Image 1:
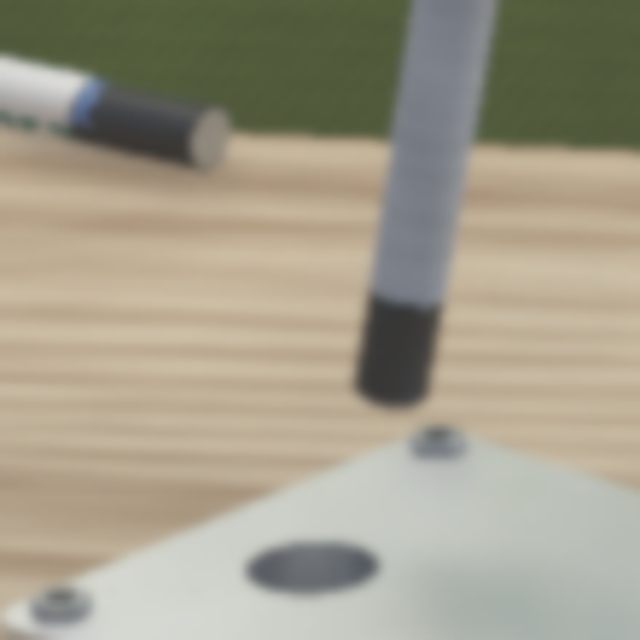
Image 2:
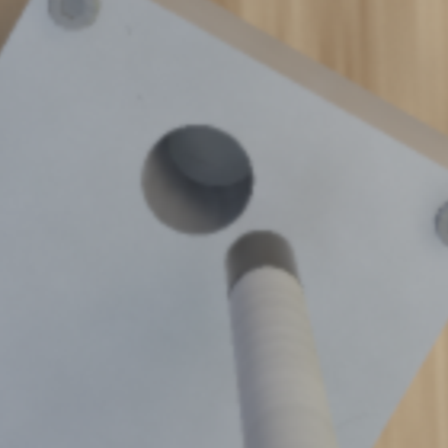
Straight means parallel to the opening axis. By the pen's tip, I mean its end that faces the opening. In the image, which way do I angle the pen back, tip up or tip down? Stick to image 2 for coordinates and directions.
Tip down
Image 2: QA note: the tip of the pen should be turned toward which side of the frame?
Right
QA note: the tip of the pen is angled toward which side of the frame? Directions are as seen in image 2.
Left
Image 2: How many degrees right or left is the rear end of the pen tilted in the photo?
6.6° right.
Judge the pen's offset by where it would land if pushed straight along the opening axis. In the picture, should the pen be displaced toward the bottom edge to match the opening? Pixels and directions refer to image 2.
No
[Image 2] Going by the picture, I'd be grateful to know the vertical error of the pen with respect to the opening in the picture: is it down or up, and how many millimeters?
Down, 6.7 mm
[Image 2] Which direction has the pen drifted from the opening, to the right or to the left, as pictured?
It has drifted to the right.
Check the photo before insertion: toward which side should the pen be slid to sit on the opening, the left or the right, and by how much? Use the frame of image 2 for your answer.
The left, 9.2 mm
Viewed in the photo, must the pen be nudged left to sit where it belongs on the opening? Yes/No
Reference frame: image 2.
Yes
